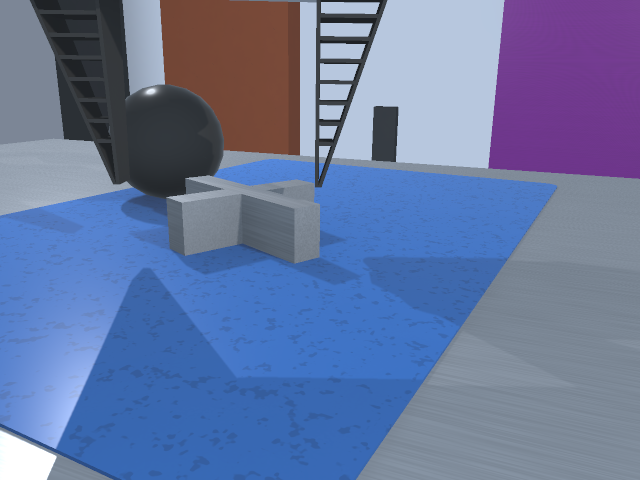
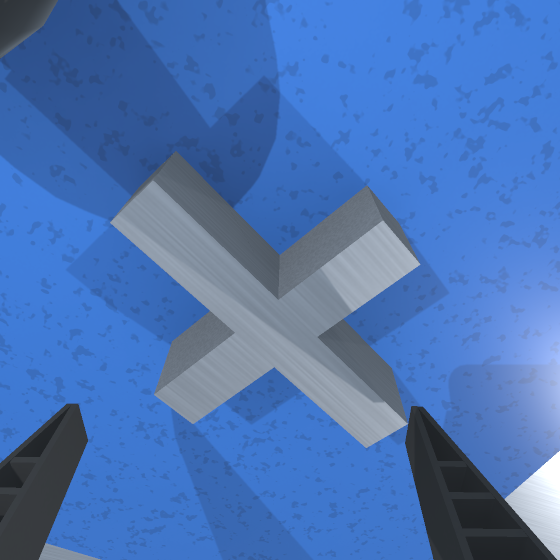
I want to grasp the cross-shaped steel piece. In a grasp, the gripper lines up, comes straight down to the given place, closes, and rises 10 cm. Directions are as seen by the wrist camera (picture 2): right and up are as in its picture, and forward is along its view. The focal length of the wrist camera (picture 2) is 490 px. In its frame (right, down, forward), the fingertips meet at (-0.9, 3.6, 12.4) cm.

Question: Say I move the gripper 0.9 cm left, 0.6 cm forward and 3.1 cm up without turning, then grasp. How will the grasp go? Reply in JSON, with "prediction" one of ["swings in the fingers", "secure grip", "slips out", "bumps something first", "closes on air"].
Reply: {"prediction": "secure grip"}
